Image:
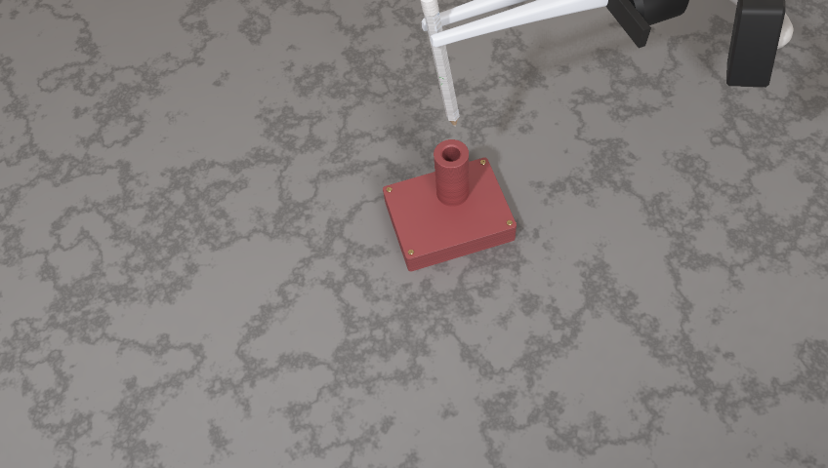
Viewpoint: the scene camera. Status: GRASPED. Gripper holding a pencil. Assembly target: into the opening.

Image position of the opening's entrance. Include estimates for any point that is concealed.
(451, 153)
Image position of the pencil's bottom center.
(455, 126)
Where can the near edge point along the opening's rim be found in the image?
(451, 160)
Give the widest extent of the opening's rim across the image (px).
18
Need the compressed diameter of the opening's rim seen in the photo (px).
15
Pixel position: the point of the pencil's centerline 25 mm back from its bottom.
(451, 107)
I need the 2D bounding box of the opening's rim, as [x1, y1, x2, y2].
[442, 145, 460, 160]
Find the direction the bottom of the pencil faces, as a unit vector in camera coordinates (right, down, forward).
[0.18, 0.44, 0.88]
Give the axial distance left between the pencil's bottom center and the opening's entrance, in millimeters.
26.9
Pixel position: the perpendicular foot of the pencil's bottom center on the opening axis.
(450, 132)
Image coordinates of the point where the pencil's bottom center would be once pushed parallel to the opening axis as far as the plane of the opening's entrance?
(455, 146)
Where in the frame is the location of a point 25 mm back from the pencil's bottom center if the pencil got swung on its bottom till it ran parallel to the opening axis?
(454, 105)
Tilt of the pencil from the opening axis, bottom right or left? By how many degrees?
6.0 degrees right
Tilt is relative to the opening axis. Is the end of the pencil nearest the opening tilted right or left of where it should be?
right
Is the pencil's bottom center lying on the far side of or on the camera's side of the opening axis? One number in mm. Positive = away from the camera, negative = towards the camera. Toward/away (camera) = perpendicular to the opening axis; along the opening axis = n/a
+6.2
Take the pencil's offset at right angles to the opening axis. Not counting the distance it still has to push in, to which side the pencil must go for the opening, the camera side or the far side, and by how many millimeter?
To the camera side, 6.2 mm.
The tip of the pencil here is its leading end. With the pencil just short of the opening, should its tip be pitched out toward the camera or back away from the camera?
Out toward the camera
